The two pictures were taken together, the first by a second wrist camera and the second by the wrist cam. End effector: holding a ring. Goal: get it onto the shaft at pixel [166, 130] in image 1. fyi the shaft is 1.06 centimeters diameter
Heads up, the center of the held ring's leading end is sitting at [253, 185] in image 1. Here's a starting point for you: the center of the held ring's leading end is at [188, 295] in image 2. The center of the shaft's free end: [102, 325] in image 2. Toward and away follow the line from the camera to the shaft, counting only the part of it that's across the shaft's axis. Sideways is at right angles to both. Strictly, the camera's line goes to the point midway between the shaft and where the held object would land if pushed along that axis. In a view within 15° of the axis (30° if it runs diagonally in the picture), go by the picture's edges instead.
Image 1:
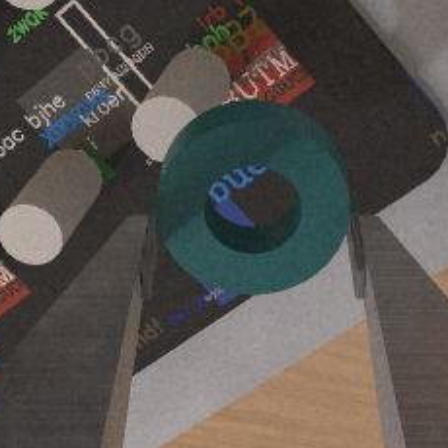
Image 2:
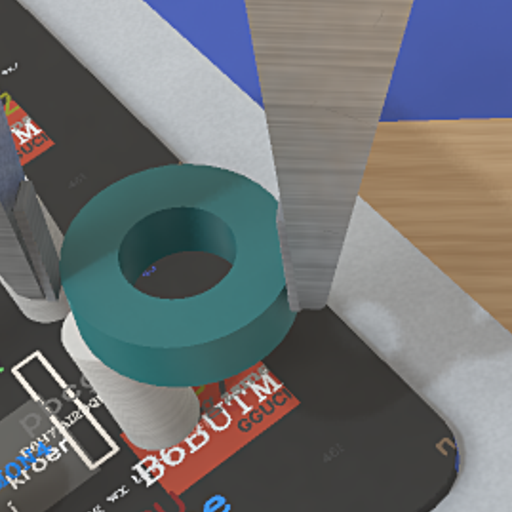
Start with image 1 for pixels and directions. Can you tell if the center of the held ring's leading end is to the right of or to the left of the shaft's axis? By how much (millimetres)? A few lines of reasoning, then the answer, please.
Leading end at [253, 185], shaft at [166, 130]
Gap along the axis ≈ 8.8 mm
Pushed straight on, it lands at [264, 158]
Its miss has a component of 99.7 px to the right
Scale that way ≈ 6.88 px/mm
Offset = 99.7 / 6.88 = 14.5 mm
So: Right, 14.5 mm
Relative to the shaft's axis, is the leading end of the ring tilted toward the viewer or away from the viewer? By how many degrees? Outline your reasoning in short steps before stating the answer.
Leading end at [253, 185]
10 mm back along its center line: [253, 218]
If it were straight, that would be at [239, 218]
The difference has a component of 5.6 px toward the viewer
At about 6.65 px/mm, that's 5.6 / 6.65 = 0.8 mm
Its rear end leans asin(0.8 / 10) = 5° that way, so its leading end points away from the viewer
So: Away, 5°
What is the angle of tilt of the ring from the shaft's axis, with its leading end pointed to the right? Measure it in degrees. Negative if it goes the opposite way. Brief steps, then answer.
Leading end at [253, 185]
10 mm back along its center line: [253, 218]
If it were straight, that would be at [239, 218]
The difference has a component of 12.3 px to the right
At about 7.63 px/mm, that's 12.3 / 7.63 = 1.6 mm
Its rear end leans asin(1.6 / 10) = 9° that way, so its leading end points to the left
So: -9
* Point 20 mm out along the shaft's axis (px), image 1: [128, 190]
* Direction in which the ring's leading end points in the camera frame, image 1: [0.00, -0.40, 0.92]
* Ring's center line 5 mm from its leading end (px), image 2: [181, 268]
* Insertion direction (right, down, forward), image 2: [0.17, 0.52, 0.84]
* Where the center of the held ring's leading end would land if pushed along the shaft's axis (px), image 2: [212, 339]
